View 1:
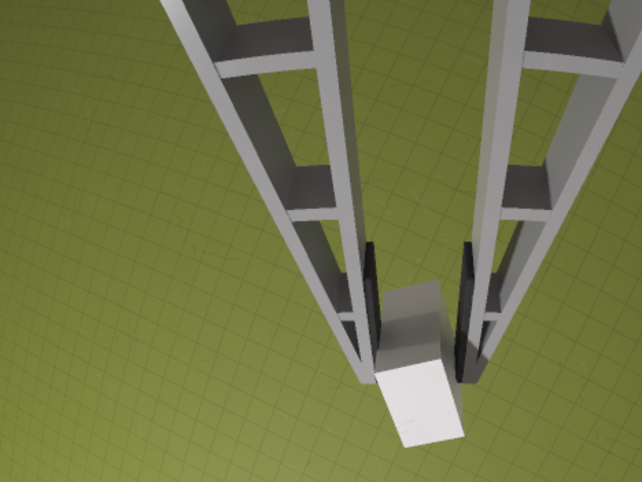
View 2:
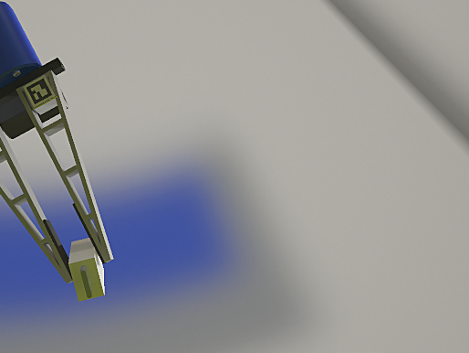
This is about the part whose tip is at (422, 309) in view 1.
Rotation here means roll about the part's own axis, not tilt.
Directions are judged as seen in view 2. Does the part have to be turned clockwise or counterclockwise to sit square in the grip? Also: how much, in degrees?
15° counterclockwise
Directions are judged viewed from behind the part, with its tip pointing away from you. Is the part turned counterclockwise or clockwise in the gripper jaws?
counterclockwise
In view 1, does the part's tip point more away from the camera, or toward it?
away
